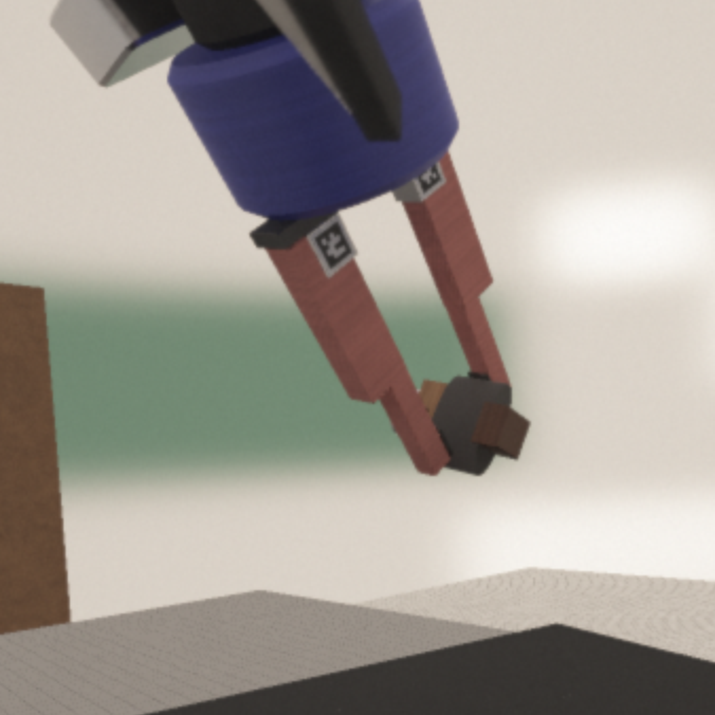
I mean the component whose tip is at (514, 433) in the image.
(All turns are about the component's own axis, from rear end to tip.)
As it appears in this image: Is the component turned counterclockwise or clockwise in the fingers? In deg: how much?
Counterclockwise, 28.4°
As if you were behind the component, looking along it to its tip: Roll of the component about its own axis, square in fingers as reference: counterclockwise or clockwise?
Clockwise
